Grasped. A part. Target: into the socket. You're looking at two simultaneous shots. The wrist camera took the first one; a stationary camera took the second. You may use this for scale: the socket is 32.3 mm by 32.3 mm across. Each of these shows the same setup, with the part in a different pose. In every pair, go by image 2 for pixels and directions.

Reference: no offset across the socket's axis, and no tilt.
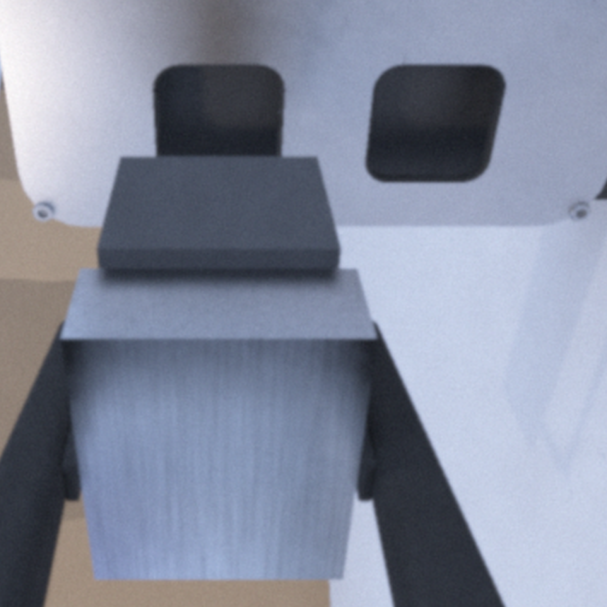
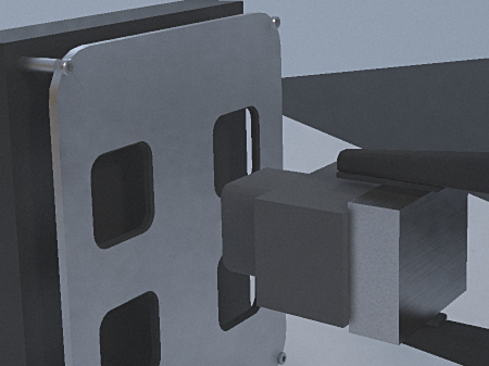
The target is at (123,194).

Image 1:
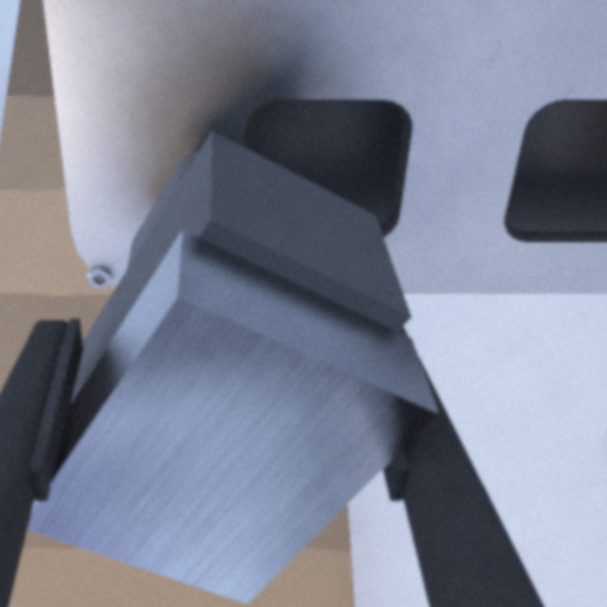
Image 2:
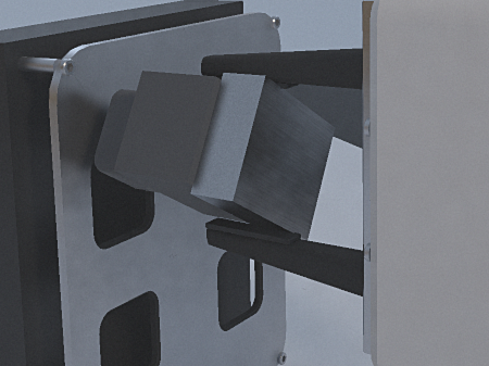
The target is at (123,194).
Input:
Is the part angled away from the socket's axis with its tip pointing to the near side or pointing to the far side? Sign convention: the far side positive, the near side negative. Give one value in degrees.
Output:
0
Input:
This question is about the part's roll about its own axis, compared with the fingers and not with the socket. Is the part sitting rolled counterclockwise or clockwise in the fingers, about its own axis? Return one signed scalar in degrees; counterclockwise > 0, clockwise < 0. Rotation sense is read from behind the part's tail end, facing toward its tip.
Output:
-30
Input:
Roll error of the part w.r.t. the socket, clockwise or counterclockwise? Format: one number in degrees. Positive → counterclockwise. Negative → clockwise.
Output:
-30
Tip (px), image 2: (126,139)
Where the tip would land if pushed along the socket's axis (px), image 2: (107,136)

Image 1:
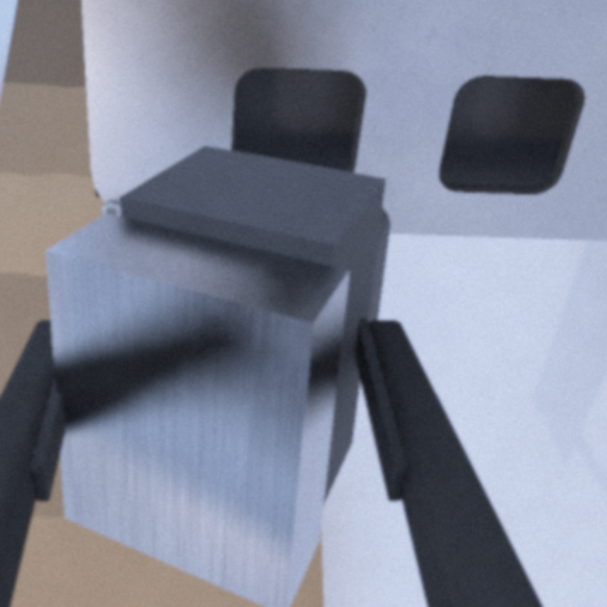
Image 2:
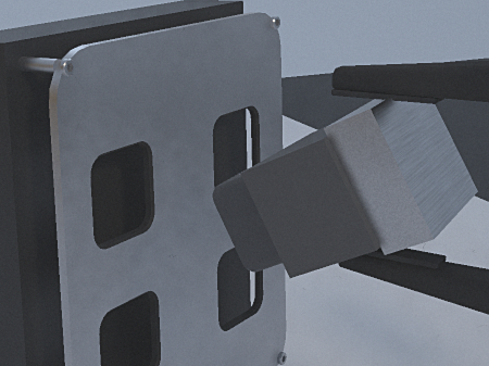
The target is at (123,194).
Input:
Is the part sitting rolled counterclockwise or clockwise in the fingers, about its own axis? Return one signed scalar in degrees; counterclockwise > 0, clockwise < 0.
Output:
-2
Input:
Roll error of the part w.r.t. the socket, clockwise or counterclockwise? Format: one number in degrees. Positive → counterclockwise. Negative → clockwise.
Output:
+2
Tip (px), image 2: (247,220)
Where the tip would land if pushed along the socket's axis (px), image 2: (117,195)

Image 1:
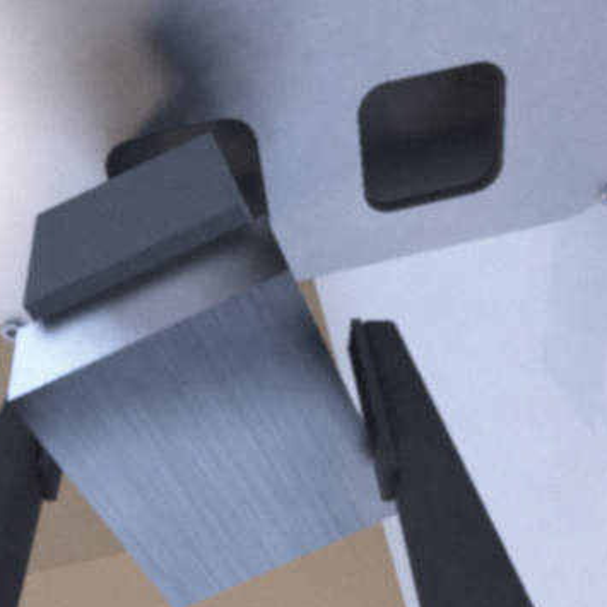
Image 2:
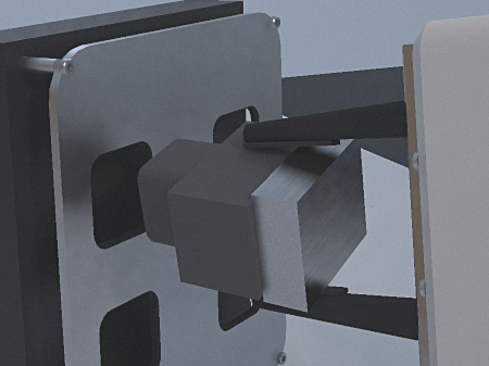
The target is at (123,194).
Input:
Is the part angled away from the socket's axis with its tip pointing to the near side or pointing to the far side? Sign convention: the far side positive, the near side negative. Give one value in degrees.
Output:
-5
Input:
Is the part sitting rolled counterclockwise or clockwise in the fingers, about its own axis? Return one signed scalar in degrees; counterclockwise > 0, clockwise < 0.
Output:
+24
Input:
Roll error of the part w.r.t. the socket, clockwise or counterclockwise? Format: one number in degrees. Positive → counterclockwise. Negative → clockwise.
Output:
+13
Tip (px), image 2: (163,188)
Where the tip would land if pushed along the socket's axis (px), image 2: (124,182)

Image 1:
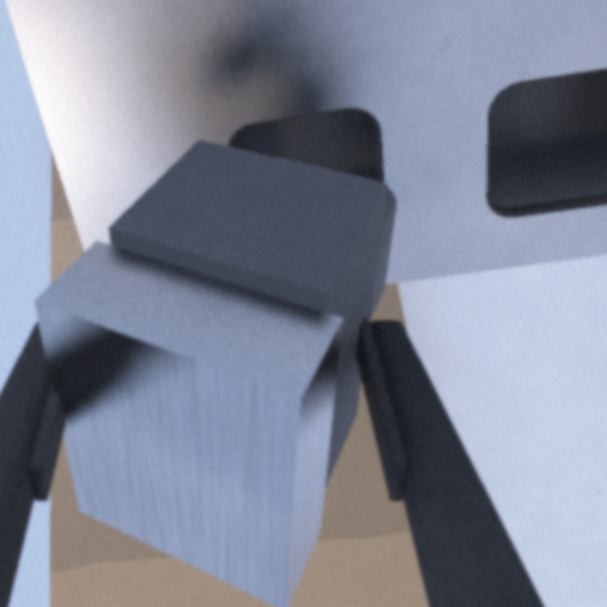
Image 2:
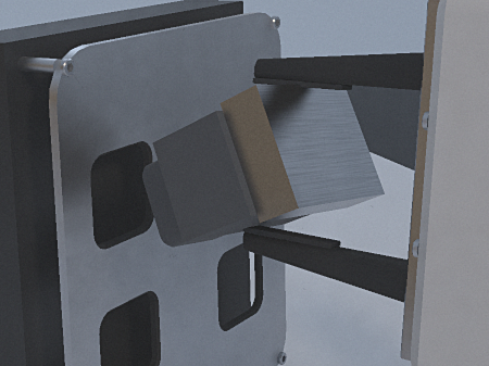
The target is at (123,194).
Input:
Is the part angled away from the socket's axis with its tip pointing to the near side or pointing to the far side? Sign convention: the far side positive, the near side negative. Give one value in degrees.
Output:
+10
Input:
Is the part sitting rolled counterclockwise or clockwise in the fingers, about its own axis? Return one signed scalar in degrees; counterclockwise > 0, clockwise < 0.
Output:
+1
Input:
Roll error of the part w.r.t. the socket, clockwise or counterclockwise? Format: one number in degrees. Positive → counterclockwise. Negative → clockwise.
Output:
-10
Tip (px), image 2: (178,203)
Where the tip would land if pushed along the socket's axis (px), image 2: (128,194)
